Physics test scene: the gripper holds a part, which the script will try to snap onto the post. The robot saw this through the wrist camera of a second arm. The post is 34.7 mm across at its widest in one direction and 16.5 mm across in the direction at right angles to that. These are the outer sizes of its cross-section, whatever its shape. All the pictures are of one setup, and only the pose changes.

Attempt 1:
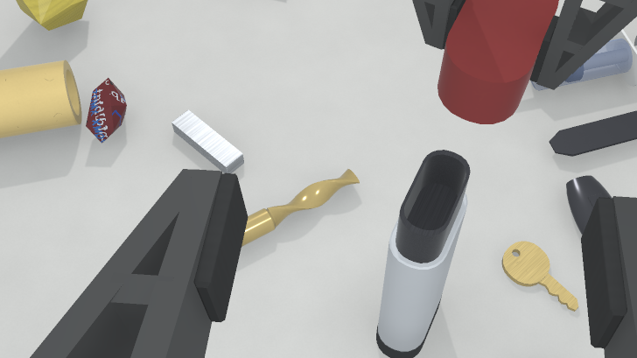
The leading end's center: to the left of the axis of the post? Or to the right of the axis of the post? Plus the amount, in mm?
right, 7 mm

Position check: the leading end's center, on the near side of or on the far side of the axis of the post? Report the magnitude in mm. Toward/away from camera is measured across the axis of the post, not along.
near side, 2 mm

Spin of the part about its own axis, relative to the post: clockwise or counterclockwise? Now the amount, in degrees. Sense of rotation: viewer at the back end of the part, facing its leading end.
0°

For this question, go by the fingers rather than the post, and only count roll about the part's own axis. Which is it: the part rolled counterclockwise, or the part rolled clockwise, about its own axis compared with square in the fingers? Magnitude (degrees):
0°

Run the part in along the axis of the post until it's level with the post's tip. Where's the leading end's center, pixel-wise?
(456, 200)

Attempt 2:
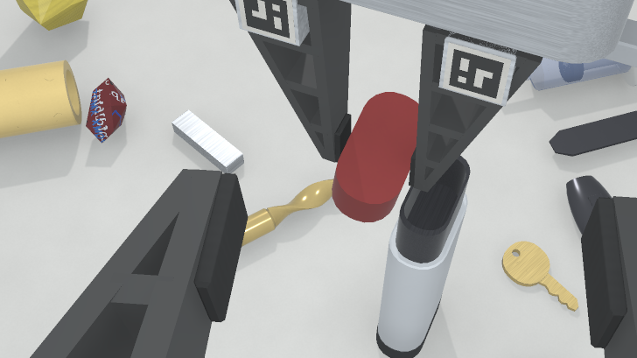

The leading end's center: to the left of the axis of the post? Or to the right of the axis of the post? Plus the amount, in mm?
left, 21 mm

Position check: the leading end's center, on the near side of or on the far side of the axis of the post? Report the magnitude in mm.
far side, 1 mm

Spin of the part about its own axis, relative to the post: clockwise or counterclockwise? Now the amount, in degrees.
counterclockwise, 2°

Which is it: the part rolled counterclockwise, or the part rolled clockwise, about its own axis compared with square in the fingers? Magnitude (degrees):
clockwise, 1°

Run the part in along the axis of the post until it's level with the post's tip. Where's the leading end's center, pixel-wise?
(374, 178)

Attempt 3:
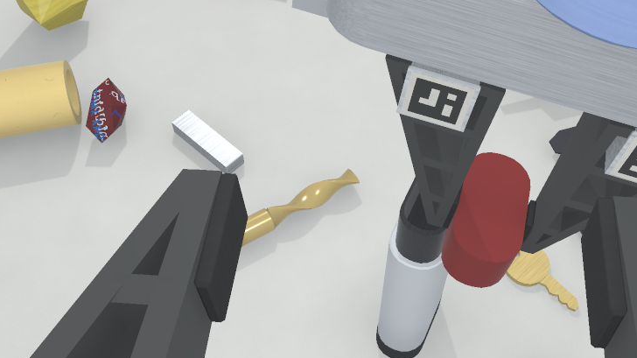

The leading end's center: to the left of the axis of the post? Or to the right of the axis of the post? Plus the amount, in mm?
right, 17 mm

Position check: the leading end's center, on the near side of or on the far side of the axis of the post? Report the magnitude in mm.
near side, 12 mm

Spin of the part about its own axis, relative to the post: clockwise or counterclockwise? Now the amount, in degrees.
counterclockwise, 9°

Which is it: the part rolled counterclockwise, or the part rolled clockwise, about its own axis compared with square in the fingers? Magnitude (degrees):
0°

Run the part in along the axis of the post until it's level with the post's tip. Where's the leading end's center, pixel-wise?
(477, 236)

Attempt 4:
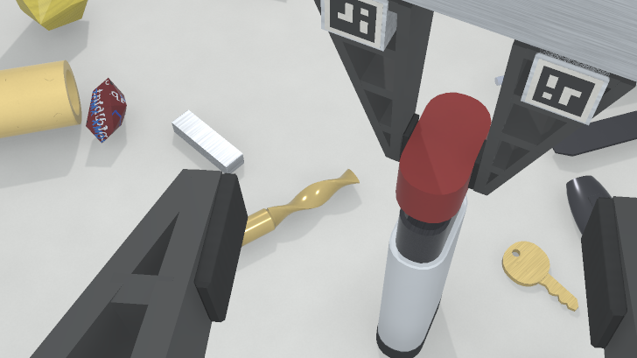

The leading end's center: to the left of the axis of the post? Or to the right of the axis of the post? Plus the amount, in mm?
0 mm

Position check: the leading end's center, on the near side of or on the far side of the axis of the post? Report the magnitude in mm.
0 mm

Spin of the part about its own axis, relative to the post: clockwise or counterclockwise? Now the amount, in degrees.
0°

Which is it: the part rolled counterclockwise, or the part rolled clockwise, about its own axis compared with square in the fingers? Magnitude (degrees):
0°

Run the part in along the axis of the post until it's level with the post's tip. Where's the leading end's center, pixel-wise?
(435, 191)

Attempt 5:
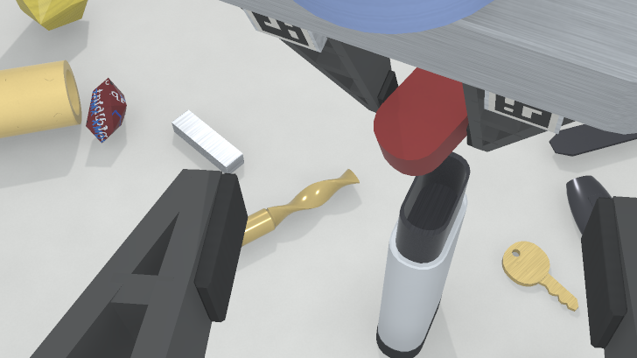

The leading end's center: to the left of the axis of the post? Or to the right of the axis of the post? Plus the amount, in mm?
left, 4 mm

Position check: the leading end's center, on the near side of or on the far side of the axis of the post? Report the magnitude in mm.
far side, 7 mm

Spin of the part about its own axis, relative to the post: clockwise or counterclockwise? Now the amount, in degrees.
clockwise, 20°

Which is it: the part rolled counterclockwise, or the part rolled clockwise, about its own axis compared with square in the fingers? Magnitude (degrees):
clockwise, 20°

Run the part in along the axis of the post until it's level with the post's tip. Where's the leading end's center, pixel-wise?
(426, 171)

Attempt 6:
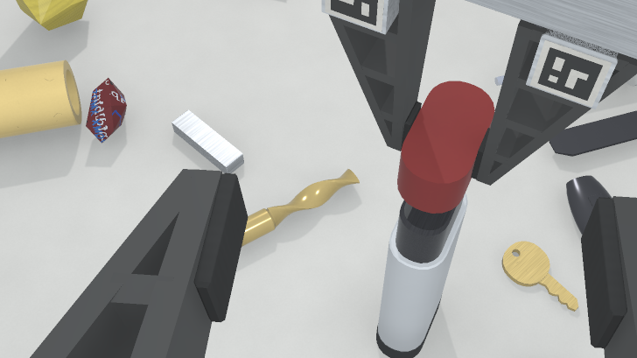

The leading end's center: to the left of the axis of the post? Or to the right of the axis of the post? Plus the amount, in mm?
0 mm

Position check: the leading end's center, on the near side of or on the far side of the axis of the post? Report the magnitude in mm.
0 mm

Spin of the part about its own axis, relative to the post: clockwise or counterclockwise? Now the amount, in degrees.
0°

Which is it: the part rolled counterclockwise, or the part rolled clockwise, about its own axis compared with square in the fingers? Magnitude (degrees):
0°

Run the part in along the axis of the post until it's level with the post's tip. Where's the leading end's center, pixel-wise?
(436, 190)

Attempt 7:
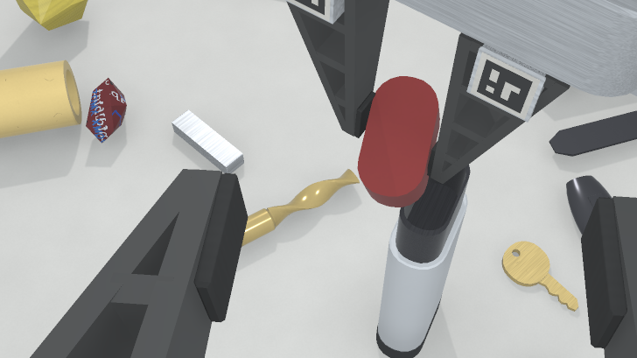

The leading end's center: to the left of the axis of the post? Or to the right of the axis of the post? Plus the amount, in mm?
left, 13 mm

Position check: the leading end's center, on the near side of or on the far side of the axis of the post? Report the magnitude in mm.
far side, 9 mm

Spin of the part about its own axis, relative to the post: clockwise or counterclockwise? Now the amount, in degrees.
counterclockwise, 10°

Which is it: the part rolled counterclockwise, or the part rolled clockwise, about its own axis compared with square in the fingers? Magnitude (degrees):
counterclockwise, 17°

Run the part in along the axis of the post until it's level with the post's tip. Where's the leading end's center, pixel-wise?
(400, 161)

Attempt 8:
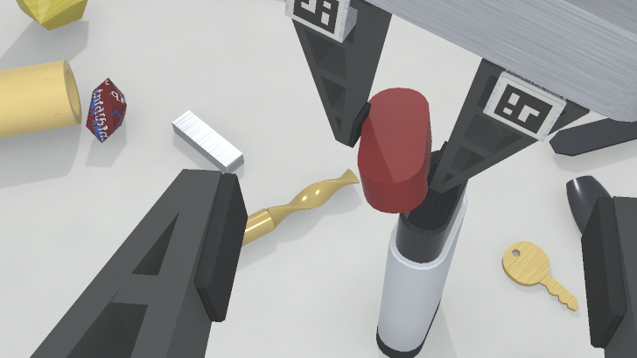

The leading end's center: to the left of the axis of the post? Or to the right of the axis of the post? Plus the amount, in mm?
left, 14 mm

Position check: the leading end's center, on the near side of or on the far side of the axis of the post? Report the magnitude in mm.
far side, 6 mm

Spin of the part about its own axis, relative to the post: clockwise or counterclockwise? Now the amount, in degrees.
counterclockwise, 17°

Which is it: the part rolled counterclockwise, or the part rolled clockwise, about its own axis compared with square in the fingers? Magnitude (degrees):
counterclockwise, 20°

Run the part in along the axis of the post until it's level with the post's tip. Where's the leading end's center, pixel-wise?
(398, 168)
